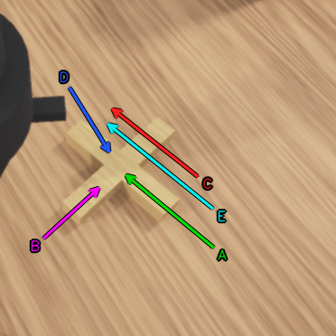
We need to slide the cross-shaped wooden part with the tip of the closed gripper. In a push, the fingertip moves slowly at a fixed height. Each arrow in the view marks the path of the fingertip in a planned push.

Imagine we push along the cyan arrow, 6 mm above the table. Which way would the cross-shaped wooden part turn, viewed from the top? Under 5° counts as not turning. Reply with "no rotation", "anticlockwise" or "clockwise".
anticlockwise

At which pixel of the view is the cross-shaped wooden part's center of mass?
(120, 169)

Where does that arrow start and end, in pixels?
From (212, 207) to (108, 124)
